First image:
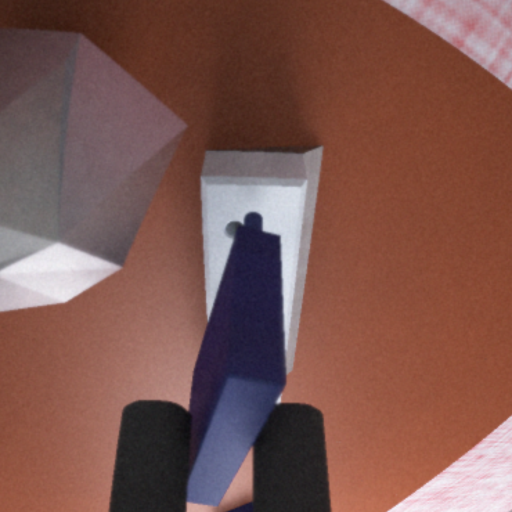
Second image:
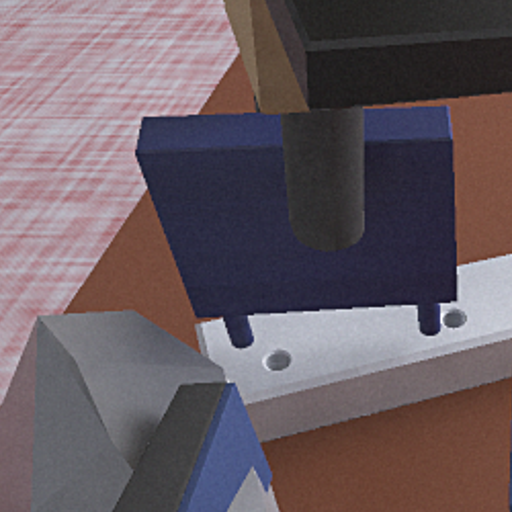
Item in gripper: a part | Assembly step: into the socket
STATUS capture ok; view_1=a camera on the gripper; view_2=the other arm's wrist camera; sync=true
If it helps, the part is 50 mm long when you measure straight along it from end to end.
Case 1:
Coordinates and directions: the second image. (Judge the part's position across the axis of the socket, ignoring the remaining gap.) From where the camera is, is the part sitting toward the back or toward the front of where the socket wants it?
front
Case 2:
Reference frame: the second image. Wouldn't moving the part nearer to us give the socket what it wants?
No
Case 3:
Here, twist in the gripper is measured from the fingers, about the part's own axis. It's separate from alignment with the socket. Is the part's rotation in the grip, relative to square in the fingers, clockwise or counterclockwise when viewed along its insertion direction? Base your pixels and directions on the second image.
Clockwise
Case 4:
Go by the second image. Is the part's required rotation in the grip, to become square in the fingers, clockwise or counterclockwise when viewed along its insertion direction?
Counterclockwise
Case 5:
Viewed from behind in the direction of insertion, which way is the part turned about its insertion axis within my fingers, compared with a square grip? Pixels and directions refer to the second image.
Clockwise
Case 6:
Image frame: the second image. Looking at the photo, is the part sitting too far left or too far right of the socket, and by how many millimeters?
Too far left, 5.8 mm
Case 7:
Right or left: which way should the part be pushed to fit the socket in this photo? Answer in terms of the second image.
It should be pushed to the right.
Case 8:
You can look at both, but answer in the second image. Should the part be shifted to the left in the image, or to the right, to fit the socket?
It should be shifted to the right.
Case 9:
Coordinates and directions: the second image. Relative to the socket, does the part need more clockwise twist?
No.
